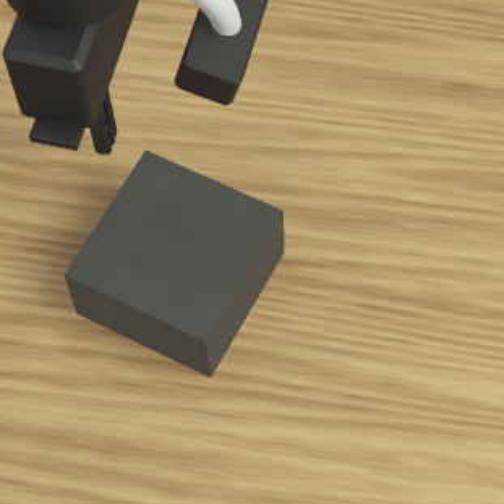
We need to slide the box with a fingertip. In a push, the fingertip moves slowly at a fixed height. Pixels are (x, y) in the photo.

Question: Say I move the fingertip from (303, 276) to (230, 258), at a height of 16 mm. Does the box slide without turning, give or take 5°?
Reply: No
